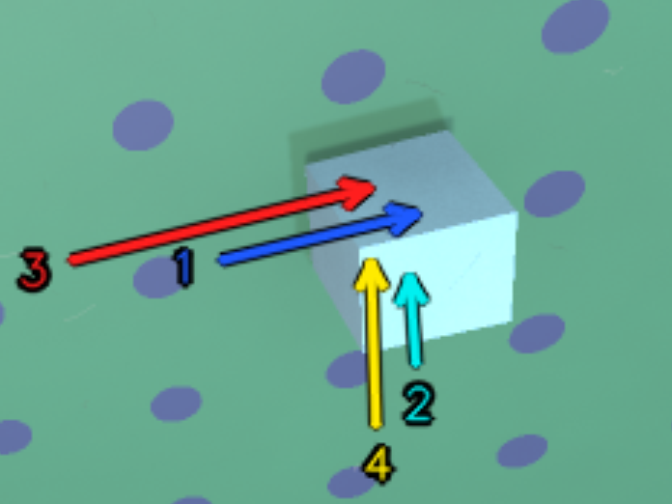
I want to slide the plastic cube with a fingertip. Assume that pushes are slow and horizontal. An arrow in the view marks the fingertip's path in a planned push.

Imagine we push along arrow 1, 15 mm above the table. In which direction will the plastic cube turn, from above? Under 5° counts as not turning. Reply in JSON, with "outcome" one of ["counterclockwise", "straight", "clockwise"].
{"outcome": "clockwise"}
